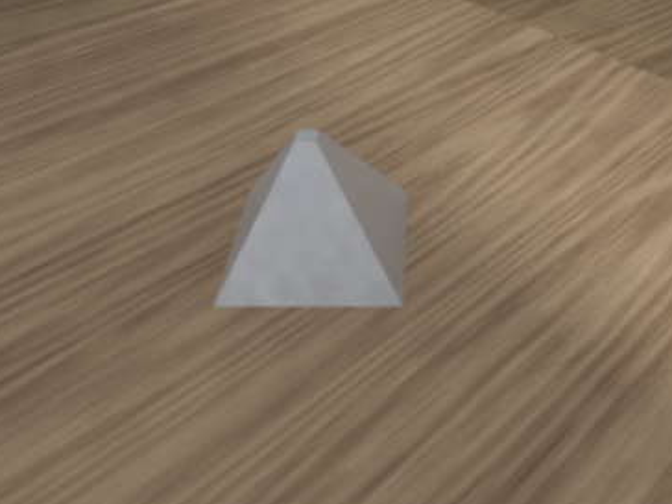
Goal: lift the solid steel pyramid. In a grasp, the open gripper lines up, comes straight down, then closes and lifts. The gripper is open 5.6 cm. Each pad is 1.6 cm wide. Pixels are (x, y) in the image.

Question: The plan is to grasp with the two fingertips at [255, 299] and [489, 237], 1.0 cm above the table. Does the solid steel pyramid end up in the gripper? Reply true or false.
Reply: false
